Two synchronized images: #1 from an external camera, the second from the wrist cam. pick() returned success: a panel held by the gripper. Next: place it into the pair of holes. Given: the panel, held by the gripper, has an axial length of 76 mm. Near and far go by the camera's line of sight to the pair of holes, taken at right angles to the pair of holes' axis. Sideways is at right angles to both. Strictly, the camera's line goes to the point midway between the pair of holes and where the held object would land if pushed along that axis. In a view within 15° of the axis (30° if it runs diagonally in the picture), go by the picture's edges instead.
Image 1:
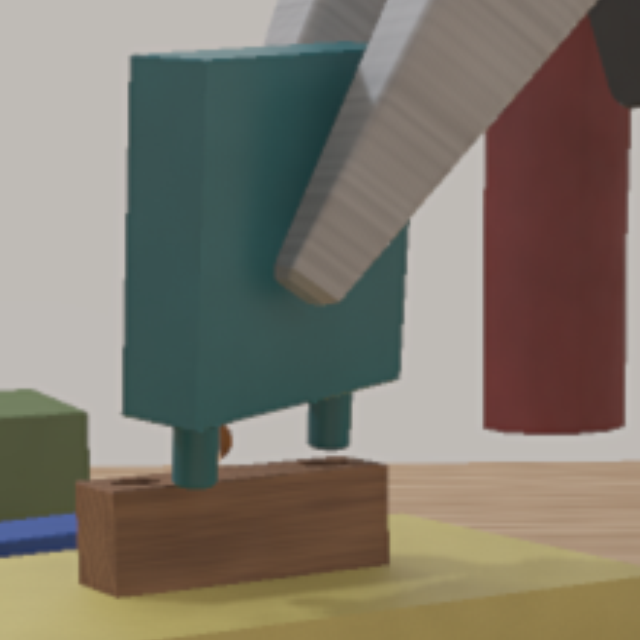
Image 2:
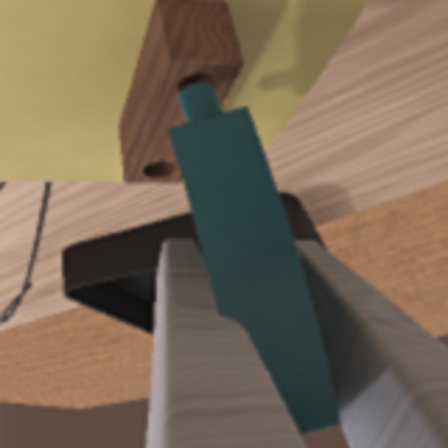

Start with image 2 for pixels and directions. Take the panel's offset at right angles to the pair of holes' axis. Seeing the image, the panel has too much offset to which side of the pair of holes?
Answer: The right
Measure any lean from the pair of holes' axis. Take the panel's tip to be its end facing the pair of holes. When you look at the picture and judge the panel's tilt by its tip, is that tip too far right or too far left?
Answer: The tip is too far left.
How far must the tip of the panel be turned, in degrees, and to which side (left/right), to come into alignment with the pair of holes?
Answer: 7.6 degrees, right
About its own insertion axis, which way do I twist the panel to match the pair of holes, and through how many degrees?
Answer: Clockwise, through 23.3 degrees.
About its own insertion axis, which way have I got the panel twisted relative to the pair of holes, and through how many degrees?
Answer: Counterclockwise, through 23.3 degrees.
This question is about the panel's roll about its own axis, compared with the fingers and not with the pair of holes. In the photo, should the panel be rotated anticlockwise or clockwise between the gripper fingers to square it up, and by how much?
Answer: It should be rotated 23.3° clockwise between the fingers.
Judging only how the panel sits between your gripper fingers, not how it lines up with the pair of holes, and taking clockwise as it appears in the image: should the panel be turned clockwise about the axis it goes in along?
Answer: Yes
